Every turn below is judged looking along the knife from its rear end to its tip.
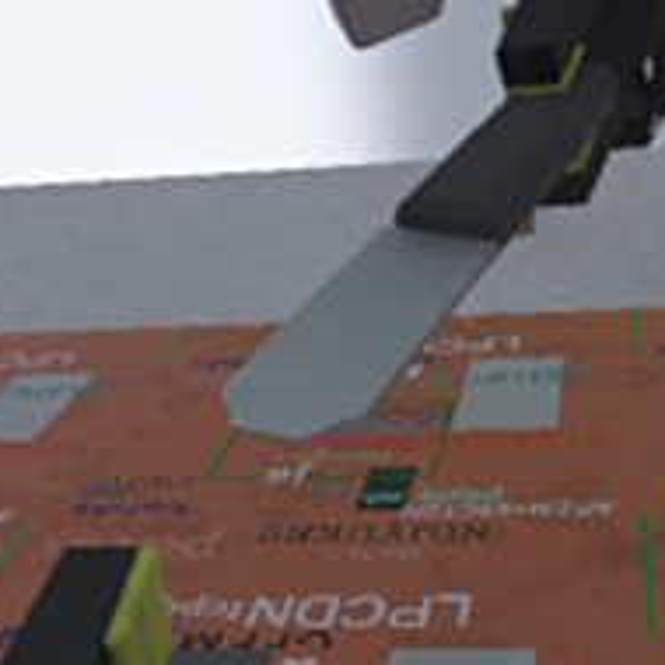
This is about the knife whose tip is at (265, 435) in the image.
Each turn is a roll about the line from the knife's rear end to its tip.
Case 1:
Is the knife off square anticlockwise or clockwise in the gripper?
Anticlockwise
